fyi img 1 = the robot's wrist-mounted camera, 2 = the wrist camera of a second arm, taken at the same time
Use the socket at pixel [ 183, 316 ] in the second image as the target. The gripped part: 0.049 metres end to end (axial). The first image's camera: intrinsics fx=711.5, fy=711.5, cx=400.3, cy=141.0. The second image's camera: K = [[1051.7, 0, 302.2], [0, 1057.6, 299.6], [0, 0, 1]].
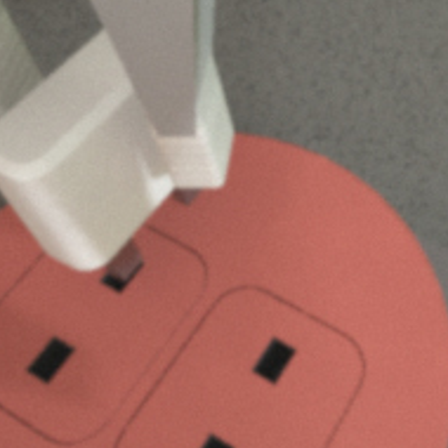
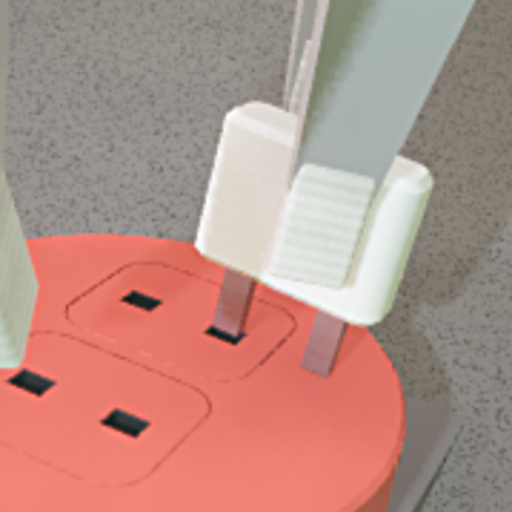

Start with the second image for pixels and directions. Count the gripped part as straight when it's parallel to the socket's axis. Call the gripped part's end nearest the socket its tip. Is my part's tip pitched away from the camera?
No.
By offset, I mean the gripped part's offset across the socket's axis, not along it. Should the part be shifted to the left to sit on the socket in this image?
Yes
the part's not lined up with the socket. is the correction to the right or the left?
to the left
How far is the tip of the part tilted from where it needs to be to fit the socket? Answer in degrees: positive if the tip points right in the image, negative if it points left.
-6°
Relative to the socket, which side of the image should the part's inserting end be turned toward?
Right
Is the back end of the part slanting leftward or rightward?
It slants rightward.
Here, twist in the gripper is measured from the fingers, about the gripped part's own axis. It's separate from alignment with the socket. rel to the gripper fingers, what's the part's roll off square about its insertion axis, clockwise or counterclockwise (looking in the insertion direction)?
clockwise
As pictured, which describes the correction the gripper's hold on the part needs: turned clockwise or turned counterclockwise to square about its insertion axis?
It needs to be turned counterclockwise.
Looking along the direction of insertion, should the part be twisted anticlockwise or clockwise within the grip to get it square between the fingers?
anticlockwise
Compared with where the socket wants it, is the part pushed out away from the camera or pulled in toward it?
Pulled in
